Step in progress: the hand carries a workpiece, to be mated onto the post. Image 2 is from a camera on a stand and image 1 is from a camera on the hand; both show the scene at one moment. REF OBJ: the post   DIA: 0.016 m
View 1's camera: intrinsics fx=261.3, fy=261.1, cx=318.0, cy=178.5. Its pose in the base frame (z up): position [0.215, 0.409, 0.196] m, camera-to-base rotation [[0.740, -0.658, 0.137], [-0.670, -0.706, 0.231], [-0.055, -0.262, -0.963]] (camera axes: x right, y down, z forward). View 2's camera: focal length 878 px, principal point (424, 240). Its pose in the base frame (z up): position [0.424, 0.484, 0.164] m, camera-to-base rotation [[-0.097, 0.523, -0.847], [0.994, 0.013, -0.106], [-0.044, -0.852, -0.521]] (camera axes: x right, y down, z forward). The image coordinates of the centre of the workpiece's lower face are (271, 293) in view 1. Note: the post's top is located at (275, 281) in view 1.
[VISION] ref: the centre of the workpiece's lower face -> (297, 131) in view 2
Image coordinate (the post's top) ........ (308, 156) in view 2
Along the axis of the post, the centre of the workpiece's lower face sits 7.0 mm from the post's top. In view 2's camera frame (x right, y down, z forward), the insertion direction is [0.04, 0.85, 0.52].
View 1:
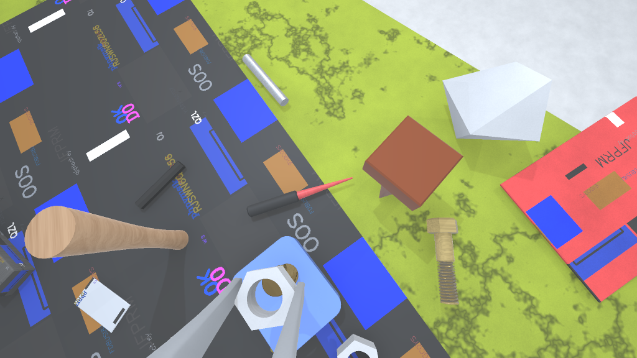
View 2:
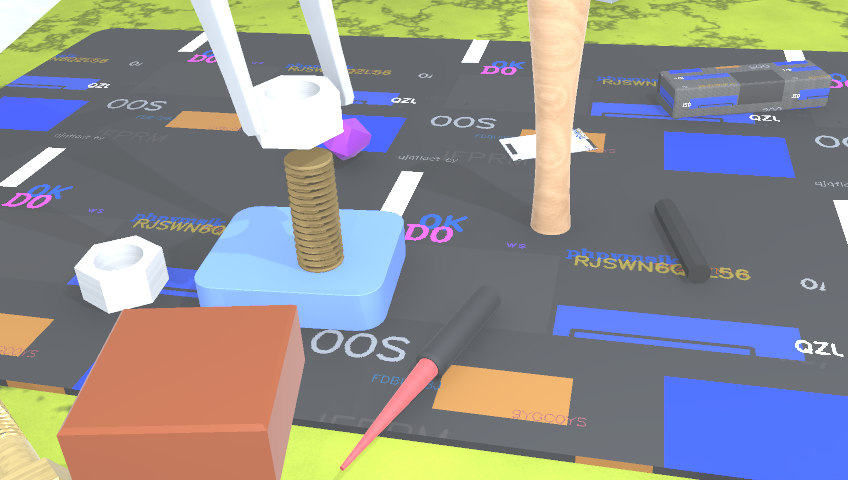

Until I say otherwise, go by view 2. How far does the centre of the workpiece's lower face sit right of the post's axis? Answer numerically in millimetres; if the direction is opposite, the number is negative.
-2
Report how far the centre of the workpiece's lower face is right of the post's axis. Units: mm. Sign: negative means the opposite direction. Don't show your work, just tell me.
-2
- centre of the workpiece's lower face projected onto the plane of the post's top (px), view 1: (274, 291)
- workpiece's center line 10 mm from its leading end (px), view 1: (266, 296)
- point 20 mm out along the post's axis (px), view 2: (300, 97)
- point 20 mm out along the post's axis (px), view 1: (266, 286)
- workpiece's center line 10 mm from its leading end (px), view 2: (293, 101)
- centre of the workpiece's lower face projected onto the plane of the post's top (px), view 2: (300, 151)
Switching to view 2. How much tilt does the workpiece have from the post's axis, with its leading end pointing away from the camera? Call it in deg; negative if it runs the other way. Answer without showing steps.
0
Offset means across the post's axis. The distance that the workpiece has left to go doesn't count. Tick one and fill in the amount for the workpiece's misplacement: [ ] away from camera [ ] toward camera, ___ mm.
Away from camera, 4 mm
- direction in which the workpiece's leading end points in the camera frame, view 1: [0.06, 0.26, 0.96]
